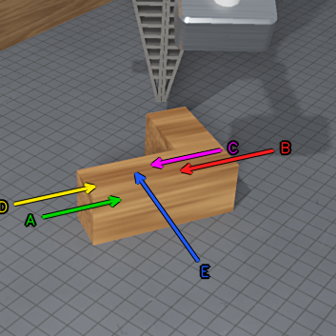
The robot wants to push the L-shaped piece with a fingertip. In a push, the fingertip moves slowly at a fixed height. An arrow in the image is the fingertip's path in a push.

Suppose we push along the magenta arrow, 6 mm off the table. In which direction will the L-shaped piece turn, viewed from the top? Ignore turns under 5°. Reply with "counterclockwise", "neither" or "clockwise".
counterclockwise
